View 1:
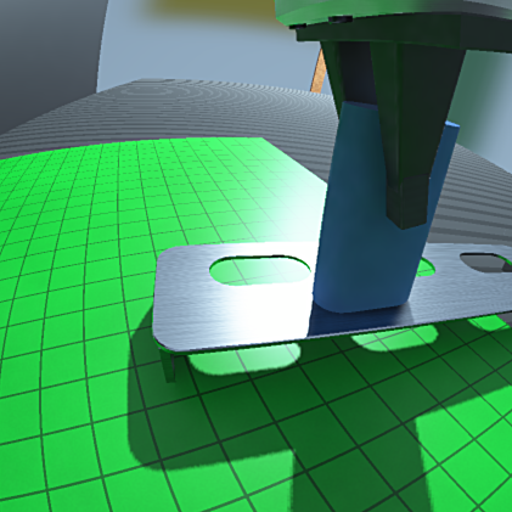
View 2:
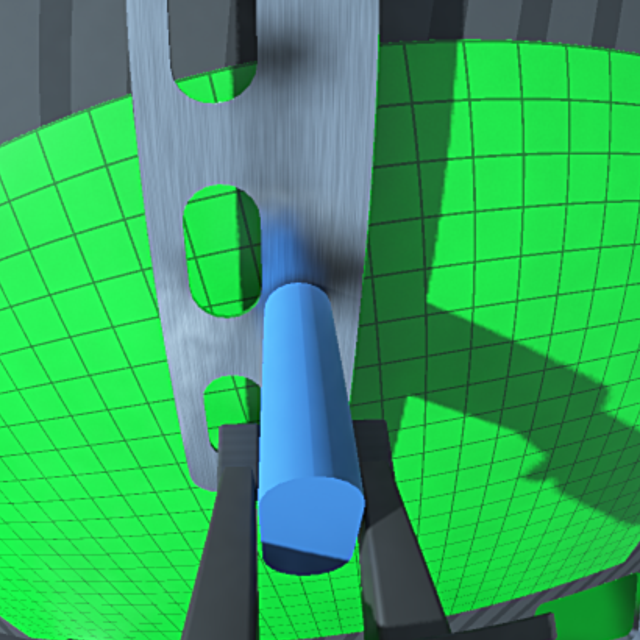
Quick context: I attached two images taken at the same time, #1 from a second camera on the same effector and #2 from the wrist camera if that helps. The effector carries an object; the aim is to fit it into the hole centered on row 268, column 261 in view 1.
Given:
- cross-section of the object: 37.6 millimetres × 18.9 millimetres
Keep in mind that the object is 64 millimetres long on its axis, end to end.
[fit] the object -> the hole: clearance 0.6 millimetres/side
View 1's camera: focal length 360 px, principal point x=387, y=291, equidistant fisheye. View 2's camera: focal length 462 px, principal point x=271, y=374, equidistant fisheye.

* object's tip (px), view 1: x=362, y=293
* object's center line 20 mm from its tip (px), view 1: x=373, y=244
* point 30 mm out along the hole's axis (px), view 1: x=269, y=192
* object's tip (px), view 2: x=297, y=339
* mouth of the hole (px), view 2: x=235, y=420
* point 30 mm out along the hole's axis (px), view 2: x=232, y=491
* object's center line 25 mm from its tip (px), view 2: x=301, y=397
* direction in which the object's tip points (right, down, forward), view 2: [0.01, -0.64, 0.77]
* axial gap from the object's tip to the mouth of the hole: 0.9 mm
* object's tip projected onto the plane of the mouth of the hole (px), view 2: x=297, y=337
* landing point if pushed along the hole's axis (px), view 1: x=361, y=295

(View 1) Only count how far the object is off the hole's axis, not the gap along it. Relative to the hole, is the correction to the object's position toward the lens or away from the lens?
Away from the lens

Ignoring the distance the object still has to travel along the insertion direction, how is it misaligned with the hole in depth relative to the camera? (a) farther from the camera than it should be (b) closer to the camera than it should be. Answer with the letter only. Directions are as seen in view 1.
b

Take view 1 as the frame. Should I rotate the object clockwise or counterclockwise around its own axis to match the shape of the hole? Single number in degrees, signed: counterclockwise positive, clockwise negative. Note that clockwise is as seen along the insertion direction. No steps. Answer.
-1

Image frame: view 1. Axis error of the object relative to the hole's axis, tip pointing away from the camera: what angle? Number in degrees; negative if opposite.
0

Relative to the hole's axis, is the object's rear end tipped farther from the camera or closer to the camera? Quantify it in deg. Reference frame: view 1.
0°

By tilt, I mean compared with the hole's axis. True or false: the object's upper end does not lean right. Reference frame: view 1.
true

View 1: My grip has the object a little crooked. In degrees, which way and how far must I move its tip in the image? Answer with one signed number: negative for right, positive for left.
3°

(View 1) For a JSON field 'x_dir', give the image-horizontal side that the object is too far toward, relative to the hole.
right

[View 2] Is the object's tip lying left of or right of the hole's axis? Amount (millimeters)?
19.6 mm right
